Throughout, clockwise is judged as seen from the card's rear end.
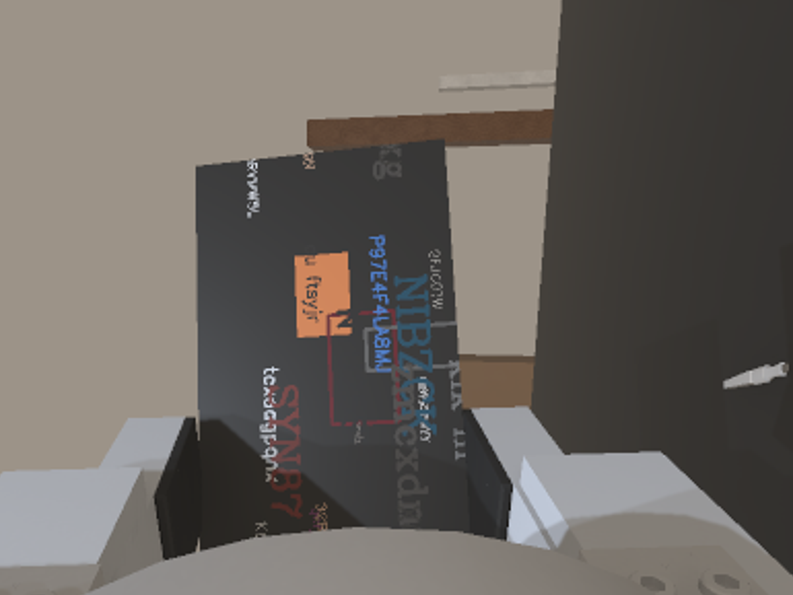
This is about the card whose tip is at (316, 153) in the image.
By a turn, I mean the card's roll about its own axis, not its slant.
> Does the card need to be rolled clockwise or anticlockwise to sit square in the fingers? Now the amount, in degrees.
Clockwise, 8.5°

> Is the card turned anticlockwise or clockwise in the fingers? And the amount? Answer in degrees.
Anticlockwise, 8.5°
